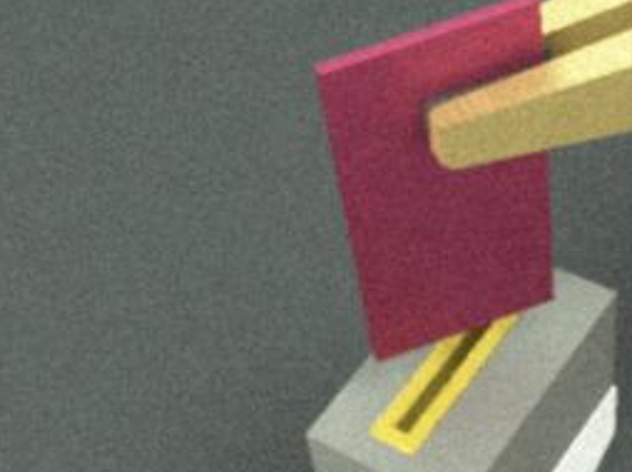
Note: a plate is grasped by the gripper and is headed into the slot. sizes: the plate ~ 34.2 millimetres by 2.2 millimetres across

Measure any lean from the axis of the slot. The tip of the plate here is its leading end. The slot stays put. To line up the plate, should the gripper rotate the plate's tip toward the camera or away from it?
Rotate the tip 2° away from the camera.
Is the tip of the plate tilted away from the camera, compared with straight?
No
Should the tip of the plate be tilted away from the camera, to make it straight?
Yes
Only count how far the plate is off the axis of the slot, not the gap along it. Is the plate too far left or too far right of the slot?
right
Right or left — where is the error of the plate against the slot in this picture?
Right
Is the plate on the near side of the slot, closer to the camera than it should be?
No
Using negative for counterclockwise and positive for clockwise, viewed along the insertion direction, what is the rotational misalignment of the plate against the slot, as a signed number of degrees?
+36°
